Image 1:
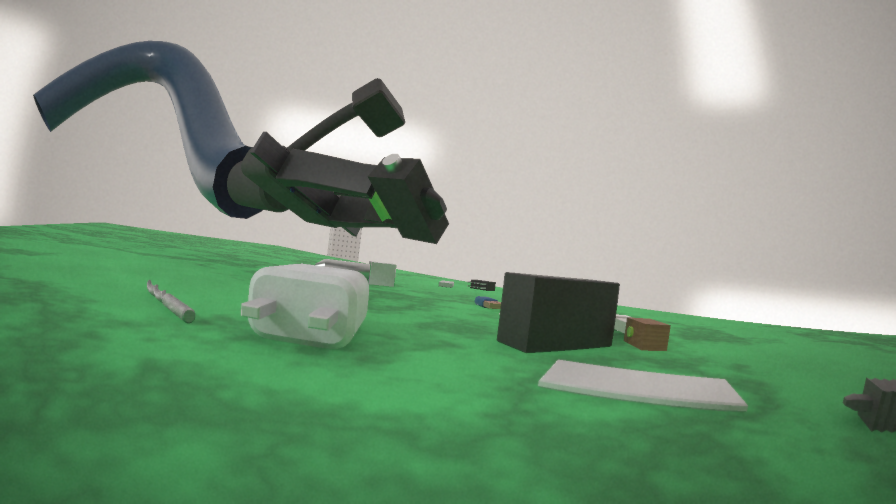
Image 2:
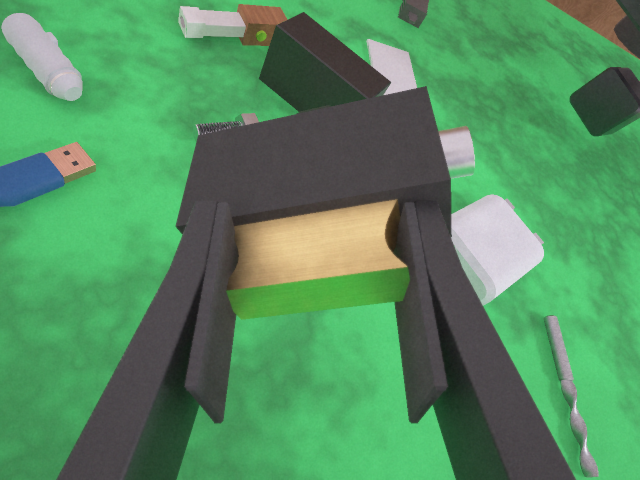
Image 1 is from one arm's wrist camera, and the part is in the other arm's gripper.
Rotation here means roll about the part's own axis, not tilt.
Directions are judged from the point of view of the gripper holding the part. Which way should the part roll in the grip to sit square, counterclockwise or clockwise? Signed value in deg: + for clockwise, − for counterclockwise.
15

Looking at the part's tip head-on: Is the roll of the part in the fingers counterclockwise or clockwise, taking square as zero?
Clockwise

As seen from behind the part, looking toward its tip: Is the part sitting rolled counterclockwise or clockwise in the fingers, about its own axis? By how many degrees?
15° counterclockwise

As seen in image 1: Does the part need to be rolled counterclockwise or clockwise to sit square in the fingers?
Counterclockwise
